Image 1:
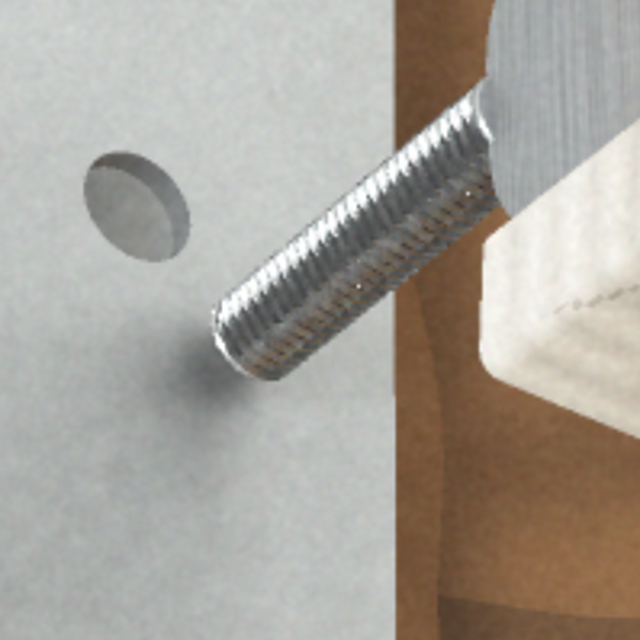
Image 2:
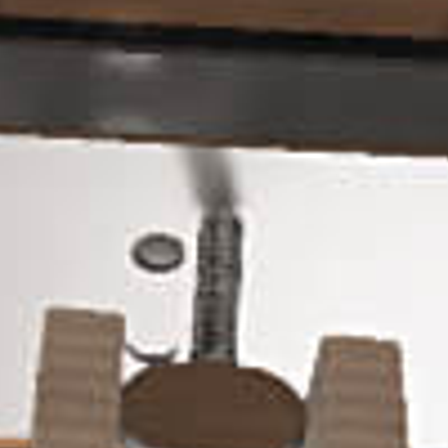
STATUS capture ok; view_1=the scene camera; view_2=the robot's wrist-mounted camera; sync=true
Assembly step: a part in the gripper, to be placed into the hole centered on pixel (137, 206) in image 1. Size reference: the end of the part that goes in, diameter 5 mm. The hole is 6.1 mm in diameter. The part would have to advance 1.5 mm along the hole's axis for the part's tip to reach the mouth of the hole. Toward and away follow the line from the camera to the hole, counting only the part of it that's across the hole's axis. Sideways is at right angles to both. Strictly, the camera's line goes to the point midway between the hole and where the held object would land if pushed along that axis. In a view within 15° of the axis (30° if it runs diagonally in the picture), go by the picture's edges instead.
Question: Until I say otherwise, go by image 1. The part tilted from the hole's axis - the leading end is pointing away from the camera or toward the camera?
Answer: Toward

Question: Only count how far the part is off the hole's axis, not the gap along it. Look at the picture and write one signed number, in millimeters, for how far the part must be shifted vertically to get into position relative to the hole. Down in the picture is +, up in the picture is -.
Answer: -8.4 mm

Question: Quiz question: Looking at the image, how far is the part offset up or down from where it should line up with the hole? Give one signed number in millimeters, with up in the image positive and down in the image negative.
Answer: -8.4 mm

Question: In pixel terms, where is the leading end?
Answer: (250, 339)

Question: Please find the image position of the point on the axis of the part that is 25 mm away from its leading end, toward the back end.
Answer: (570, 77)

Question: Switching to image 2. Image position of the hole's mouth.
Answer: (158, 253)

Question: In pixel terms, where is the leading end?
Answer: (221, 226)

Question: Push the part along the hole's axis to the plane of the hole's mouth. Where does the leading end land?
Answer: (222, 217)

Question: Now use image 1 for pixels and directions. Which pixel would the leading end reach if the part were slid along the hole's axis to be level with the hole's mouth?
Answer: (234, 352)

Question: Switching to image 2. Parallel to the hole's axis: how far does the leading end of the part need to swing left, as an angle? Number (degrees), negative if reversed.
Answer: +1.6

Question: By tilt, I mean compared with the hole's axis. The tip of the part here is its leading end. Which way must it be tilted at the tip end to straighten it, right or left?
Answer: left
